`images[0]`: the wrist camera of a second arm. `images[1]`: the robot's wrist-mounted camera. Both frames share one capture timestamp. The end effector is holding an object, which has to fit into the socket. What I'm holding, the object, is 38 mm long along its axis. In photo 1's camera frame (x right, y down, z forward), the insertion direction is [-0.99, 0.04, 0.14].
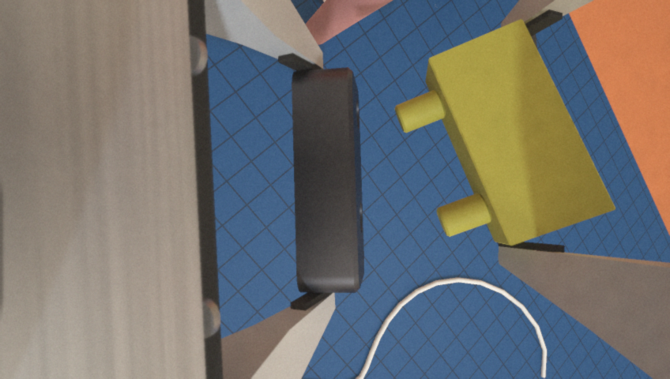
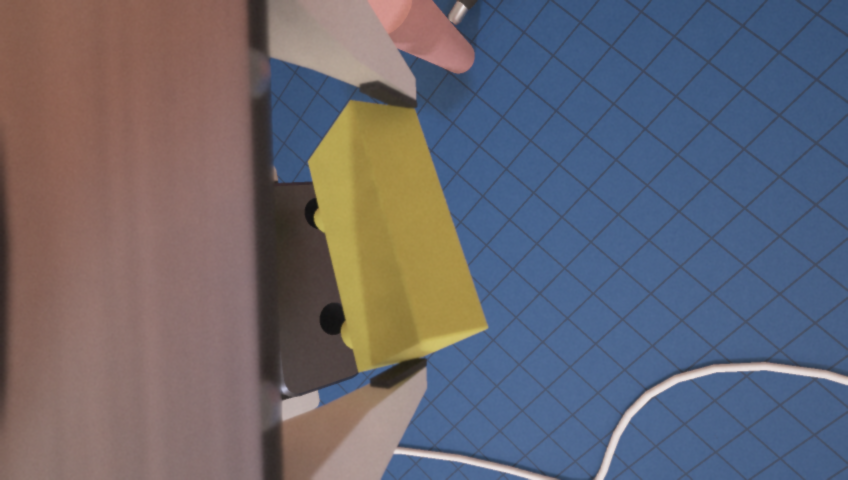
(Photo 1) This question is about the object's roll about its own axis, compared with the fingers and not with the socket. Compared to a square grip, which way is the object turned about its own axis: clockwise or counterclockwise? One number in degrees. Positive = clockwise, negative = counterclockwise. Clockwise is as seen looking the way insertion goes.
-1
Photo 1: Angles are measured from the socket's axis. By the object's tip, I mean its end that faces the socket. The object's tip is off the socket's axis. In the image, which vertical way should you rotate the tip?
Up
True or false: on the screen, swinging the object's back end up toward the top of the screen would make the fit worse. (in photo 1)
True
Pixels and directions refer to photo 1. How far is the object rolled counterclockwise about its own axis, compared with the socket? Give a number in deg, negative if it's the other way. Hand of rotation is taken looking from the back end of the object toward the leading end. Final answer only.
-4
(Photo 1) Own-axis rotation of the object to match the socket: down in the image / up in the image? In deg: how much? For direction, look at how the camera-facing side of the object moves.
4° down
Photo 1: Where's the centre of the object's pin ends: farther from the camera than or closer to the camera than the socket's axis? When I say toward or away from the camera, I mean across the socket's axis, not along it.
Closer
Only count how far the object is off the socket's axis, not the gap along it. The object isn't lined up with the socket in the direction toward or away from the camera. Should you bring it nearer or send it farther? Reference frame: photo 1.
Farther
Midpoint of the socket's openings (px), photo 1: [359, 165]
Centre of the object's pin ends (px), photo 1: [419, 170]
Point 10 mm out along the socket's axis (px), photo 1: [392, 163]
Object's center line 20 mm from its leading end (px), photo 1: [488, 143]
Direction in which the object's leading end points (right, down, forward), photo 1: [-0.92, 0.36, 0.13]
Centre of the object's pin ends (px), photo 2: [341, 275]
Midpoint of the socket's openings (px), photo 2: [326, 265]
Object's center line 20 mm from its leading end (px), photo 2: [376, 244]
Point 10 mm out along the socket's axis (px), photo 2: [343, 264]
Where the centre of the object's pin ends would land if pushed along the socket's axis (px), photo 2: [311, 277]
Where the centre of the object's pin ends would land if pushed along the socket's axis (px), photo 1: [358, 172]
